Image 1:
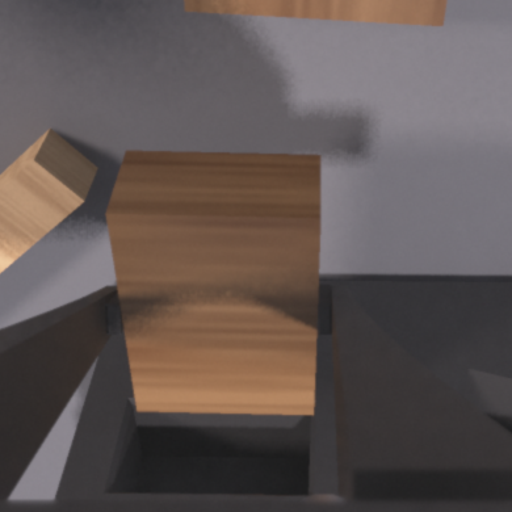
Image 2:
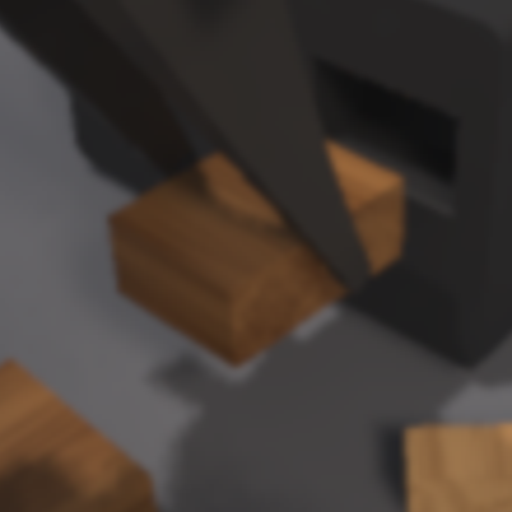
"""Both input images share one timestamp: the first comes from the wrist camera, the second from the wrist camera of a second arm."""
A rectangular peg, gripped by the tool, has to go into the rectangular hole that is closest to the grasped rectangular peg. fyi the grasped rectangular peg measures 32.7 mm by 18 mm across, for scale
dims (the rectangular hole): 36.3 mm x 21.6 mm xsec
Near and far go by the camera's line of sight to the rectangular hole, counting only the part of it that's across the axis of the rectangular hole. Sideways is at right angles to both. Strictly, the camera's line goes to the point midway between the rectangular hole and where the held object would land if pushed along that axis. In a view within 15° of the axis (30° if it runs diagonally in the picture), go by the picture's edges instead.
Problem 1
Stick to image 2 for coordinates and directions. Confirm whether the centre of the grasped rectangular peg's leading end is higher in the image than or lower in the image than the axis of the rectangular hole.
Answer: lower
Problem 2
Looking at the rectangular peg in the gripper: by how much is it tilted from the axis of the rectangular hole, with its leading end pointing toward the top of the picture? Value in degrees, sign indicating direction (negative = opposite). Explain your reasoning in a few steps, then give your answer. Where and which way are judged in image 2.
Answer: Leading end at (339, 185)
30 mm back along its center line: (230, 253)
If it were straight, that would be at (234, 258)
The difference has a component of 6.4 px toward the top of the picture
At about 5.39 px/mm, that's 6.4 / 5.39 = 1.2 mm
Its back end leans asin(1.2 / 30) = 2° that way, so its leading end points toward the bottom of the picture
Answer: -2
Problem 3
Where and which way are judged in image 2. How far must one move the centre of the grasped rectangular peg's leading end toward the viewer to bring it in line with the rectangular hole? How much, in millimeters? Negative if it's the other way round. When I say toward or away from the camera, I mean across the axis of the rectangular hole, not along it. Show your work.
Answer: Image 2: leading end at (339, 185), rectangular hole at (379, 133)
Image 1: leading end at (229, 377), rectangular hole at (215, 444)
Let g be the gap along the axis, d the offset away from image 2's camera, and s the offset downward in image 2
s ≈ 4.0 mm
In image 2 it looks 12.3 mm out along the axis: 0.76 g + 0.65 d - 0.01 s = 12.3
In image 1 it looks 4.1 mm across the axis (right is positive): 0.81 d - 0.59 s = 4.1
Solving: g = 9.4 mm, d = 8.0 mm
Answer: 8.0
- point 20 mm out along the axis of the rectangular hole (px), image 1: (207, 370)
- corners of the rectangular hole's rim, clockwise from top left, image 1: (132, 401), (311, 403), (308, 491), (110, 488)
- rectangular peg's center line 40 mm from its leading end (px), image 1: (220, 209)
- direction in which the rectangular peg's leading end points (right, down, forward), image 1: [-0.02, 0.77, 0.64]
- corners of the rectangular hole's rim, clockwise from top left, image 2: (309, 57), (454, 120), (450, 212), (311, 146)
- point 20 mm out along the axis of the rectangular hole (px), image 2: (312, 178)
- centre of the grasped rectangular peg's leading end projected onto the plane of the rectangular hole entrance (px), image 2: (369, 164)
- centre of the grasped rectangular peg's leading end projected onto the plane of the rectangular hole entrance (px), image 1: (232, 411)
